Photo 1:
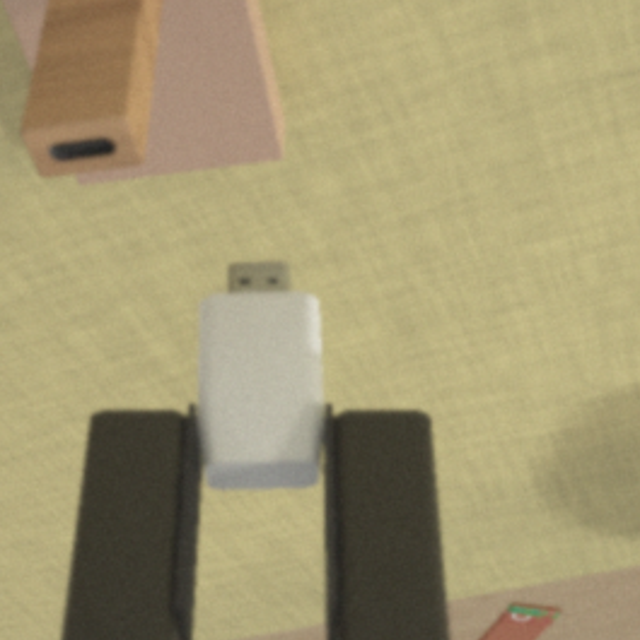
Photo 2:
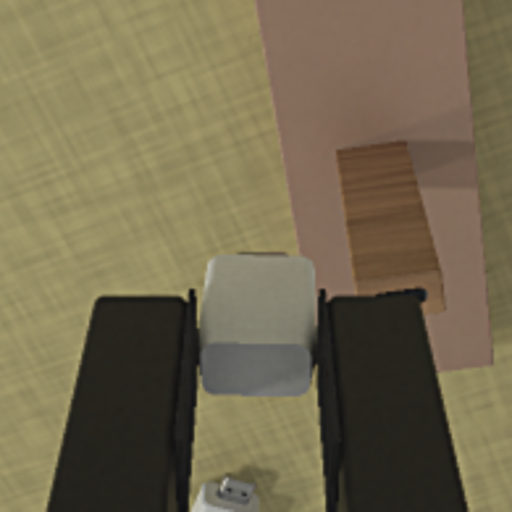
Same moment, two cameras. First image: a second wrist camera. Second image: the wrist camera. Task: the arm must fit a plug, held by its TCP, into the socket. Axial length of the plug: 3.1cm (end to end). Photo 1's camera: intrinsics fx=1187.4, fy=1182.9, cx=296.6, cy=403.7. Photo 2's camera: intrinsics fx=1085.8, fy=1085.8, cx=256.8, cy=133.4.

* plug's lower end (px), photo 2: (262, 258)
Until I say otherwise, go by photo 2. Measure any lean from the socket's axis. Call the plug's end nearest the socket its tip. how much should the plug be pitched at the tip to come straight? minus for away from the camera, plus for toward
+7°
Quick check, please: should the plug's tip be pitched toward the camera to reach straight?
Yes
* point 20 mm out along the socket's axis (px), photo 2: (416, 378)
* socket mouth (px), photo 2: (400, 298)
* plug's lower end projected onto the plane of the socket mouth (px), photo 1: (259, 222)
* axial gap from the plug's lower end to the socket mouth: 8.2 mm
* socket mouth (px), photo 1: (82, 149)
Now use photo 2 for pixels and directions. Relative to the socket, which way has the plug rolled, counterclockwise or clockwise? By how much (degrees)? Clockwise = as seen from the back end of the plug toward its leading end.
clockwise, 9°
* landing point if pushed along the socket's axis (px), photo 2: (261, 229)
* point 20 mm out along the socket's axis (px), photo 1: (63, 263)
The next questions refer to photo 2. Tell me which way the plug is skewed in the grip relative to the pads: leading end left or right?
right
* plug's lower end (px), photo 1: (258, 266)
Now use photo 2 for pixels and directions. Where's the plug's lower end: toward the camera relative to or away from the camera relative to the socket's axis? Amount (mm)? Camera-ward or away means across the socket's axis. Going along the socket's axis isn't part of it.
toward, 15.6 mm
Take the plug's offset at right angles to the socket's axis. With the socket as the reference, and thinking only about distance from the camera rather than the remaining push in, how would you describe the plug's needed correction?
Further from the camera
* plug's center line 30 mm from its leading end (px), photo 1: (262, 468)
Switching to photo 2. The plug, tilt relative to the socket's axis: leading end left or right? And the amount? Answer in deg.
right, 1°
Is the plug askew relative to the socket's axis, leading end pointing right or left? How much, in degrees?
right, 1°
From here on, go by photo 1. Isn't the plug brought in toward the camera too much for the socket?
No
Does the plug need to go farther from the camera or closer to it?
Closer to the camera, by 9.4 mm.
